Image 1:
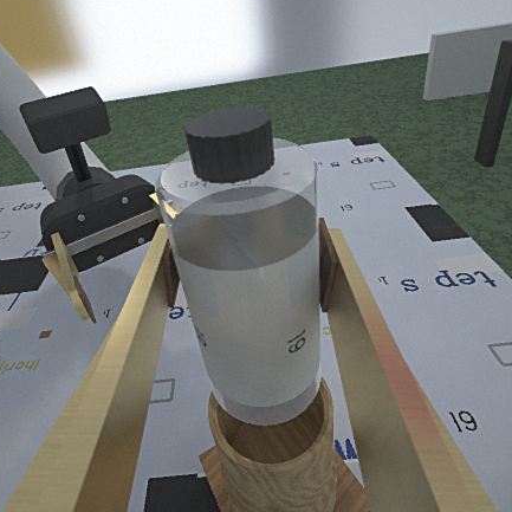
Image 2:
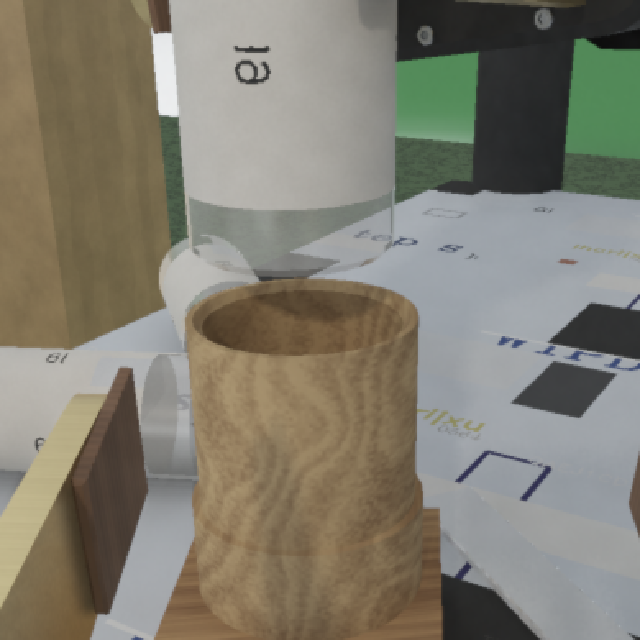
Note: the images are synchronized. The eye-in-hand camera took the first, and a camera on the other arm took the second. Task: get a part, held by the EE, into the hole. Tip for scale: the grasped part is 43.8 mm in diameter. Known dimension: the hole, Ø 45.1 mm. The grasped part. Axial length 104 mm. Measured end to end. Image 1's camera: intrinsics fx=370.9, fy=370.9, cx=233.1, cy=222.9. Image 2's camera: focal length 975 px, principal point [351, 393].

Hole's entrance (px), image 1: [269, 402]
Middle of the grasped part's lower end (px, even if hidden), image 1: [265, 373]
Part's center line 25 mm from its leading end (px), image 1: [258, 331]
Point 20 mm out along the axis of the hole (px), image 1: [264, 373]
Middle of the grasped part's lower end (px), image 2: [292, 248]
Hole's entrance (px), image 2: [302, 314]
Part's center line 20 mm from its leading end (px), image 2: [289, 154]
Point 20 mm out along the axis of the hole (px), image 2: [299, 226]
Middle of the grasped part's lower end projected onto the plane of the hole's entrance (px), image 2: [294, 318]
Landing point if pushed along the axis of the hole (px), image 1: [268, 396]

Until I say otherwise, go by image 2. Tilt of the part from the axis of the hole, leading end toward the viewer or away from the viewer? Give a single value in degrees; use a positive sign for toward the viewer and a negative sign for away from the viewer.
0

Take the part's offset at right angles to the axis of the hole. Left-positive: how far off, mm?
2 mm

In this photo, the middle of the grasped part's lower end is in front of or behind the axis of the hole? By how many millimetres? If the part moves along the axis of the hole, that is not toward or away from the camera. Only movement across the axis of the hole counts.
3 mm in front

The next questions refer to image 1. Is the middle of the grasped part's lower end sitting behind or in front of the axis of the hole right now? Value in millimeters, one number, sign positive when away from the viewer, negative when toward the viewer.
3
